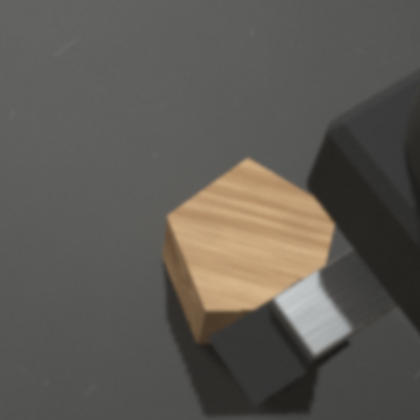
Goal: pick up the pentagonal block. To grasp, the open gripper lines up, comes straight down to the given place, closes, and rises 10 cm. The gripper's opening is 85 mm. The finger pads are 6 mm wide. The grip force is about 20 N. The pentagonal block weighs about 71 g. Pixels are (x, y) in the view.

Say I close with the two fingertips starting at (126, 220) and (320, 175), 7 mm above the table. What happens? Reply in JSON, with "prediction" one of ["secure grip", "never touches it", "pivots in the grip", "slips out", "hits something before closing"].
{"prediction": "slips out"}
